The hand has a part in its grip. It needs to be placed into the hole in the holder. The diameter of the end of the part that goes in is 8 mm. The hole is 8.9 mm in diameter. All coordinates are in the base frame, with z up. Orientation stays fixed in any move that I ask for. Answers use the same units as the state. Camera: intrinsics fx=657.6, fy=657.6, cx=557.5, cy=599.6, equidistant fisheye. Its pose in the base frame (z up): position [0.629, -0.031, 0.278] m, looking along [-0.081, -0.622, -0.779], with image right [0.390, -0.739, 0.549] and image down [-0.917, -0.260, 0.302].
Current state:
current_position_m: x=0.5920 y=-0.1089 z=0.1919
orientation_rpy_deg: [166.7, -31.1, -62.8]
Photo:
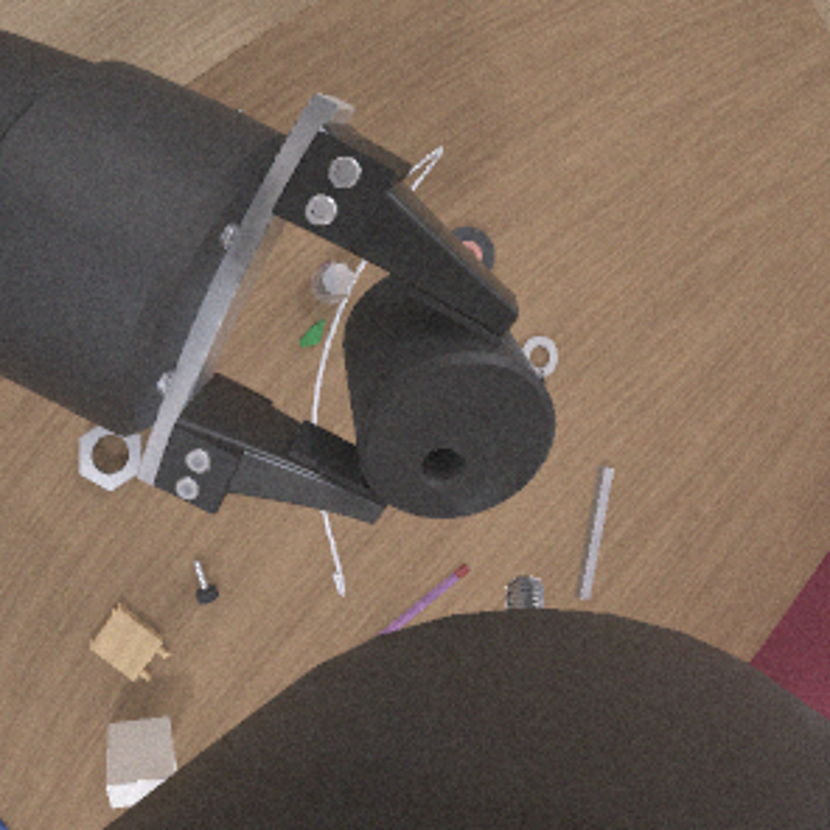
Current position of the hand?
x=0.5920 y=-0.1089 z=0.1919

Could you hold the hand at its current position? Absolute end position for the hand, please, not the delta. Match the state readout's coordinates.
x=0.5920 y=-0.1089 z=0.1919
